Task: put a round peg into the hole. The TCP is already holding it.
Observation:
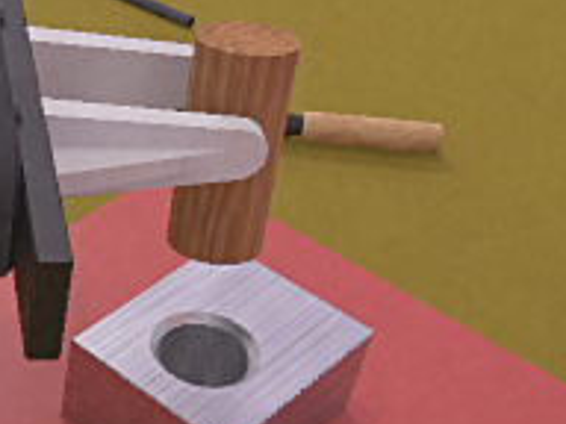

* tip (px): (213, 242)
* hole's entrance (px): (204, 348)
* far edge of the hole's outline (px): (211, 318)
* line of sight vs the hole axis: 47.3°
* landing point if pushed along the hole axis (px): (191, 337)
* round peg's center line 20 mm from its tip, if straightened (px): (231, 163)

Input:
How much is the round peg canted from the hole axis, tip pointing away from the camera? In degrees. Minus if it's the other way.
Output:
-10.1

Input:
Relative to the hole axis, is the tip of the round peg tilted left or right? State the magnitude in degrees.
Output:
3.2° right
